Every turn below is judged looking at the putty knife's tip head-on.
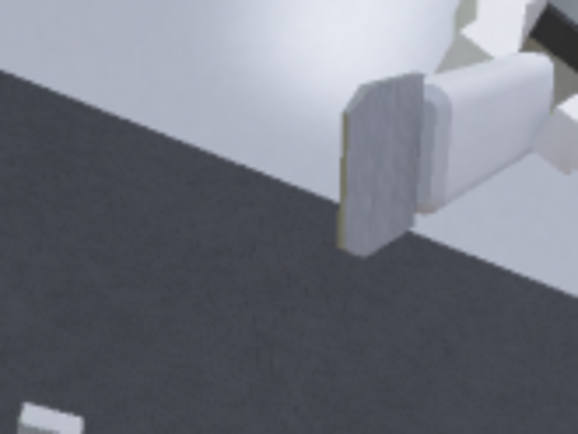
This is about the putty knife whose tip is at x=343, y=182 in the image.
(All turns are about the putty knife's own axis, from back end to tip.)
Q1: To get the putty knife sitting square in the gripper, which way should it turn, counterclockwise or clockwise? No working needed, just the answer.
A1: clockwise

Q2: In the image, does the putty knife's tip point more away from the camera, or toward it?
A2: toward
